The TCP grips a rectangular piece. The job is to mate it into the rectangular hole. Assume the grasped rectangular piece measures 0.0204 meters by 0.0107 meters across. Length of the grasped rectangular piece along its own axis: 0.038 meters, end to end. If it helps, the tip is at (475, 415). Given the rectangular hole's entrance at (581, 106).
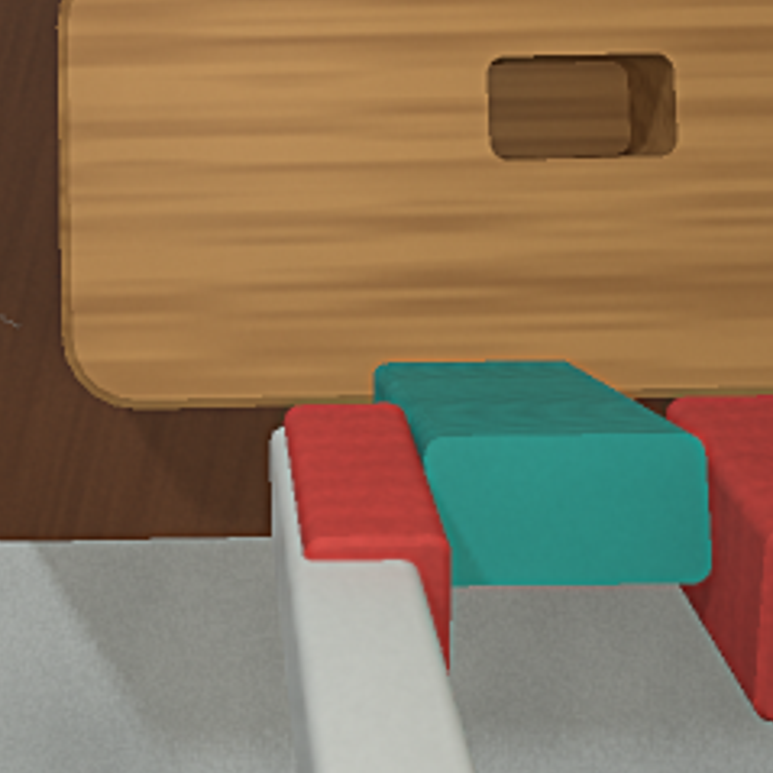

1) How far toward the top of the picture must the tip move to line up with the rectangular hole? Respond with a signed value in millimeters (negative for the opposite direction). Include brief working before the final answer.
Tip at (475, 415), rectangular hole at (581, 106)
Gap along the axis ≈ 18.3 mm
Pushed straight in, it lands at (442, 382)
Its miss has a component of 276.3 px toward the bottom of the picture
Scale that way ≈ 8.76 px/mm
Offset = 276.3 / 8.76 = 31.5 mm
Final answer: 31.5
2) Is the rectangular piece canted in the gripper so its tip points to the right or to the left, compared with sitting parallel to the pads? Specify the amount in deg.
2° right
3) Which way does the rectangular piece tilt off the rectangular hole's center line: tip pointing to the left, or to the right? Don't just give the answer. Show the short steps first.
Tip at (475, 415)
30 mm back along its center line: (543, 485)
If it were straight, that would be at (555, 493)
The difference has a component of 12.1 px to the left
At about 12.77 px/mm, that's 12.1 / 12.77 = 0.9 mm
Its back end leans asin(0.9 / 30) = 2° that way, so its tip points to the right
Final answer: Right
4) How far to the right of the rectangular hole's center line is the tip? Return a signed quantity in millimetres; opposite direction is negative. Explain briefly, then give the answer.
Tip at (475, 415), rectangular hole at (581, 106)
Gap along the axis ≈ 18.3 mm
Pushed straight in, it lands at (442, 382)
Its miss has a component of 144.7 px to the left
Scale that way ≈ 8.7 px/mm
Offset = 144.7 / 8.7 = 16.6 mm
Final answer: -16.6
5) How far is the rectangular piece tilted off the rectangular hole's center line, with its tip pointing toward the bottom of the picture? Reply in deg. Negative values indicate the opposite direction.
1
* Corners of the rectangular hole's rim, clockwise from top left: (486, 56), (673, 52), (678, 156), (490, 160)
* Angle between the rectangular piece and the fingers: 17°
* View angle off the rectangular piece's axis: 14°
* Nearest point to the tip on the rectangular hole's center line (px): (633, 102)
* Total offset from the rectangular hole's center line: 35.6 mm
